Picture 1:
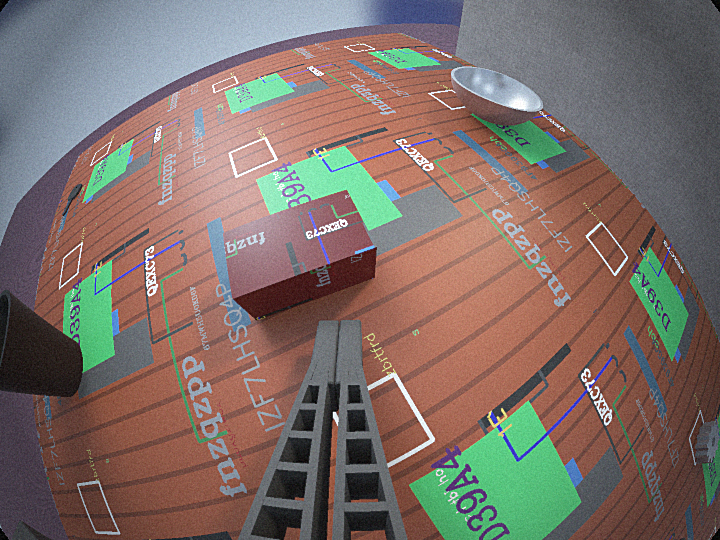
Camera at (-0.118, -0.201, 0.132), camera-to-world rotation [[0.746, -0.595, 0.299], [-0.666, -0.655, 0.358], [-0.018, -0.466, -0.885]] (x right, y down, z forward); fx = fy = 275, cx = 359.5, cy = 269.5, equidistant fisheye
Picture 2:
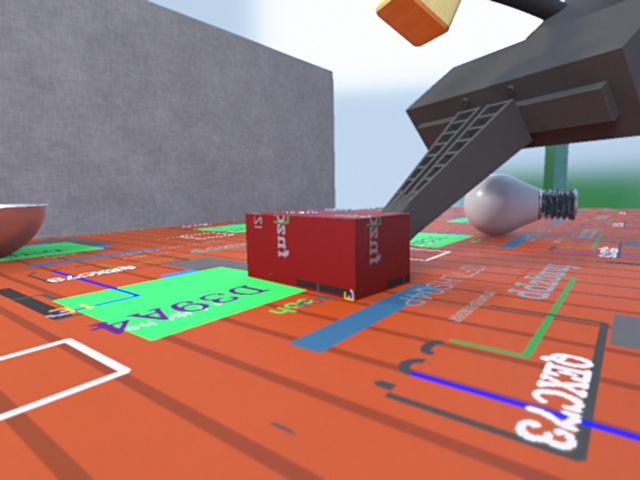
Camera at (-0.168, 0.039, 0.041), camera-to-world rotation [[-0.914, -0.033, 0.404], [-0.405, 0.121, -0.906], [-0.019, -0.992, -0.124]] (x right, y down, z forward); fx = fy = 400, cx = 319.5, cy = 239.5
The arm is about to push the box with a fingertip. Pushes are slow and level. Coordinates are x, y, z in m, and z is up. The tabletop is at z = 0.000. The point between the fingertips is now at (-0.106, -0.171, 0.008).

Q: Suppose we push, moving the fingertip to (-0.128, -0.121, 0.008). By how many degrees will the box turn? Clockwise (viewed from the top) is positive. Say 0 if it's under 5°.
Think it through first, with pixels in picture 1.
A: The push goes from (340, 335) to (247, 291).
In picture 1, it goes mostly left.
The center of mass is at (299, 255). Projected to the push's height, it's at (302, 262).
The push's line passes below the center of mass.
Pushing left, below the center of mass, turns it clockwise.
Answer: 24
